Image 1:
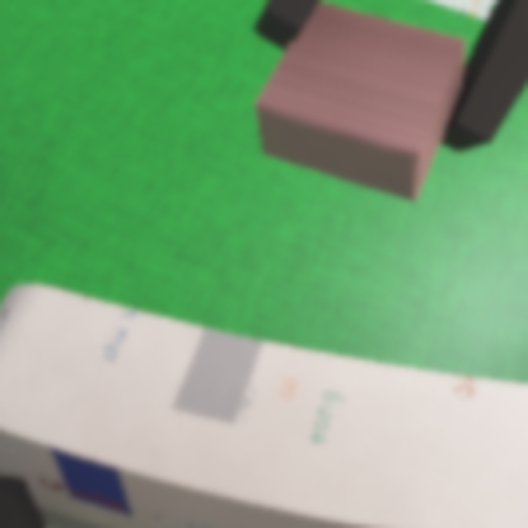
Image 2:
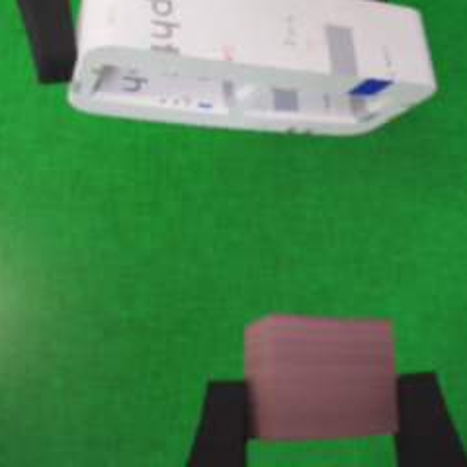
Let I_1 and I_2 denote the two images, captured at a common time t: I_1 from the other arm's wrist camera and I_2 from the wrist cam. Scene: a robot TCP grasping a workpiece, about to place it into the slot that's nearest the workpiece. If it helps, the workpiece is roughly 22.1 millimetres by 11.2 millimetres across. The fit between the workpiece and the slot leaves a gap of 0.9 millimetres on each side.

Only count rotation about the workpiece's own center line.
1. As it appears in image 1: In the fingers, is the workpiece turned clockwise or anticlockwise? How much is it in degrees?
anticlockwise, 25°
